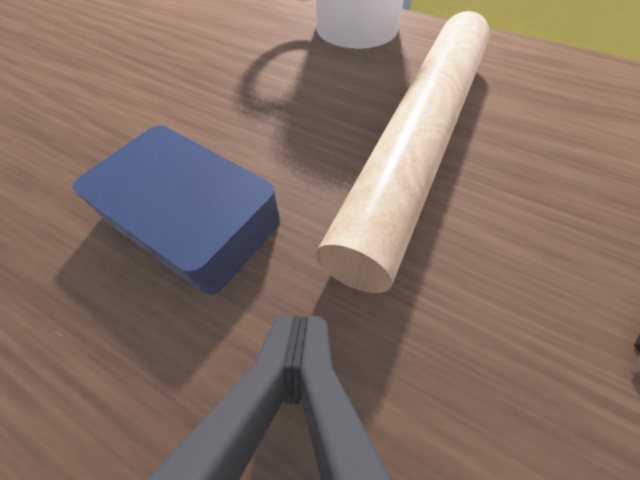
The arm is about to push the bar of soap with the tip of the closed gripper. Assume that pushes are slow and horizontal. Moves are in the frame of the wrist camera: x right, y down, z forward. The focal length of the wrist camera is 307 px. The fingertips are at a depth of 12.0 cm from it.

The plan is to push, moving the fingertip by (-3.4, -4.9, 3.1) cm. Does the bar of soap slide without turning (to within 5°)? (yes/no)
no

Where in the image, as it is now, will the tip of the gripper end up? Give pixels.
(235, 212)

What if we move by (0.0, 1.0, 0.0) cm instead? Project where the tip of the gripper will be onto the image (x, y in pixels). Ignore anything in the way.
(301, 357)

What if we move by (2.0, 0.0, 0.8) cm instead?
(349, 325)

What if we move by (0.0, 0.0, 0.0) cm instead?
(301, 331)
